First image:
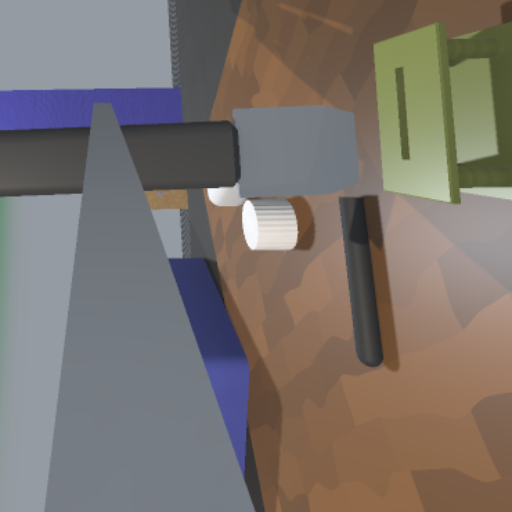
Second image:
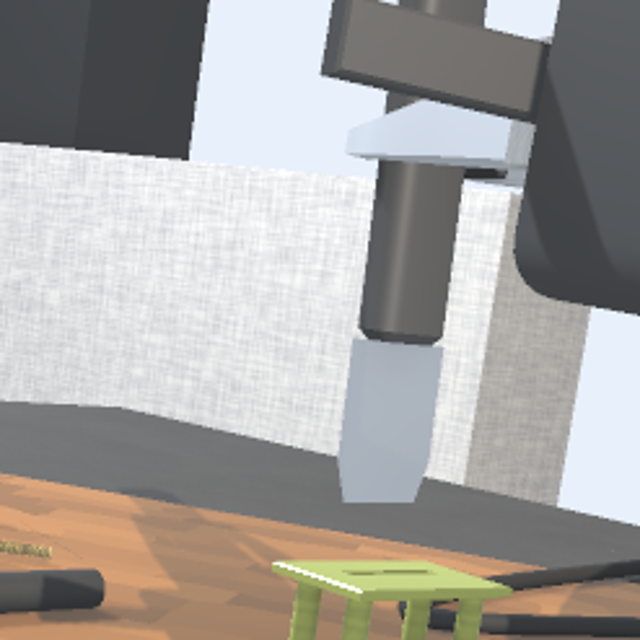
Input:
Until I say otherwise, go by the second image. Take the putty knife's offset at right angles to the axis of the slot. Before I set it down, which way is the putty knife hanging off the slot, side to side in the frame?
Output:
Left
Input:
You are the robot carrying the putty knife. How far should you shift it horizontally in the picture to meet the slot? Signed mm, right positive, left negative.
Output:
+4.3 mm
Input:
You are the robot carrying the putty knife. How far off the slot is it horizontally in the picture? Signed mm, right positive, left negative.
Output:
-4.3 mm
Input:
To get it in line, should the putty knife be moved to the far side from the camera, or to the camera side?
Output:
To the far side from the camera, 8.2 mm.
